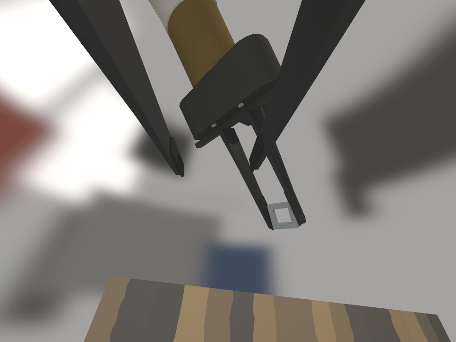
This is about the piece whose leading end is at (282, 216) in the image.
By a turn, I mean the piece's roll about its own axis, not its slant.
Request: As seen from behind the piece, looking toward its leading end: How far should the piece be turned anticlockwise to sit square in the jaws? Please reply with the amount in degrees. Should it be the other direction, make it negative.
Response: -8
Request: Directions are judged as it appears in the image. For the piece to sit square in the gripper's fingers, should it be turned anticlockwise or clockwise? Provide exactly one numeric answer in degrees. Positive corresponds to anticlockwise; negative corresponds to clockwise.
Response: 8
